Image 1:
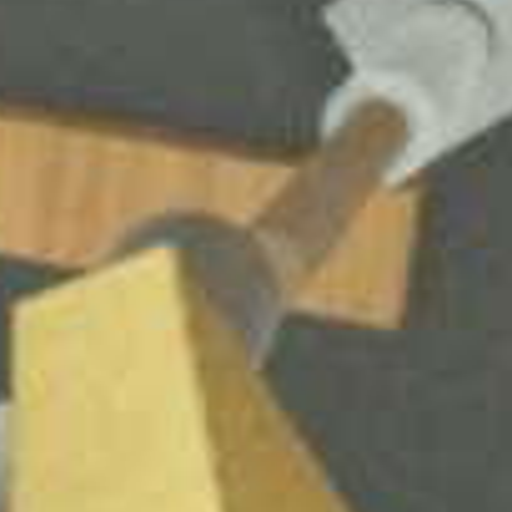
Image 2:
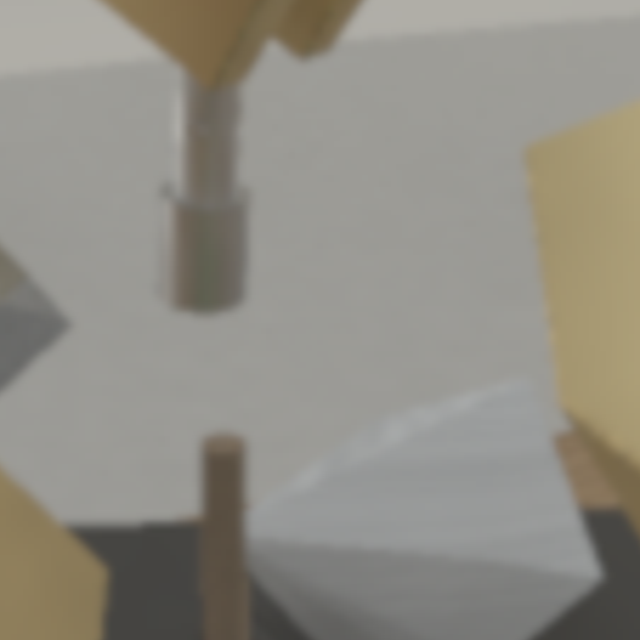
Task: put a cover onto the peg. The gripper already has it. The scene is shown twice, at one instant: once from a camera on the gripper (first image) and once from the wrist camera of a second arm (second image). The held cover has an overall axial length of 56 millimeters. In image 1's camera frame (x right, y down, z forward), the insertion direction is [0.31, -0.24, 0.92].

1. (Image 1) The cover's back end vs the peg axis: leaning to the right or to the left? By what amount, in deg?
0 degrees

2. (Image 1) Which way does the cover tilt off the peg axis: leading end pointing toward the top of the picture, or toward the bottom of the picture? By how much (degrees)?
Up, 5 degrees

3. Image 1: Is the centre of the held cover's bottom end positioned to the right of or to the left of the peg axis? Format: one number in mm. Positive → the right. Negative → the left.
-1.1

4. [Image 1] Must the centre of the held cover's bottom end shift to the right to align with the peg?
Yes

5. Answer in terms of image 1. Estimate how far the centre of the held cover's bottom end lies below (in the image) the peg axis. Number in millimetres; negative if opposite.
-2.7
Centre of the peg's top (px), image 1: (264, 272)
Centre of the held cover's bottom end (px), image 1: (192, 296)
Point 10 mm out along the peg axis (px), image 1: (235, 308)
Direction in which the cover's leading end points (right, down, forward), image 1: [0.31, -0.33, 0.89]
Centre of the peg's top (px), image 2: (223, 442)
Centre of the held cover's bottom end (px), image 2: (201, 296)
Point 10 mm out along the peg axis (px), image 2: (222, 367)
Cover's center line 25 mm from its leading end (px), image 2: (208, 96)
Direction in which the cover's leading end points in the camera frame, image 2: [-0.04, 0.93, 0.37]
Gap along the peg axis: 18.6 mm
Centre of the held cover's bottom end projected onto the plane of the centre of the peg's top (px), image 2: (203, 437)
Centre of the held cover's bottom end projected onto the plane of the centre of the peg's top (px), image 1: (250, 231)
